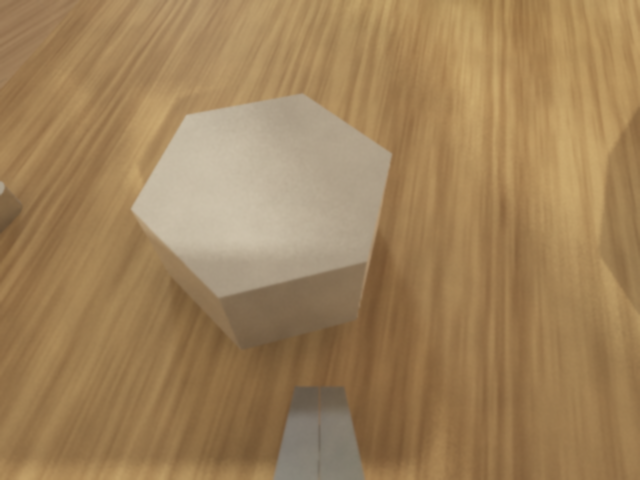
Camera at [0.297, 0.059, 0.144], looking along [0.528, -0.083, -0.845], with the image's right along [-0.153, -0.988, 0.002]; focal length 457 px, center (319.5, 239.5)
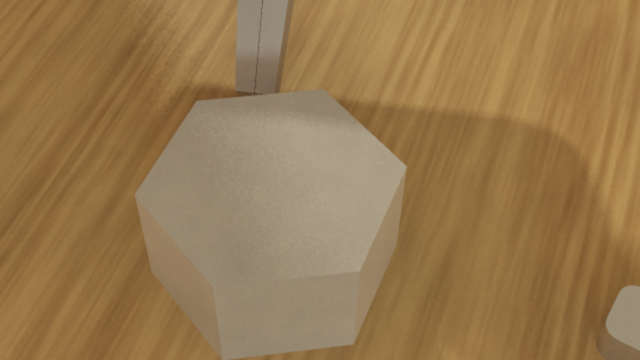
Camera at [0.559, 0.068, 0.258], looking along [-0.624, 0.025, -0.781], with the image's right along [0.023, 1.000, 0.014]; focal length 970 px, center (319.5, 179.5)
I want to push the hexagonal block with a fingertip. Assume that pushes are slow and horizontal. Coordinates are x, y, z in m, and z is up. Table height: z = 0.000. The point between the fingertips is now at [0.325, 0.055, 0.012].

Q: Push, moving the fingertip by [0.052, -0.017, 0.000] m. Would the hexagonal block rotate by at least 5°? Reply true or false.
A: true
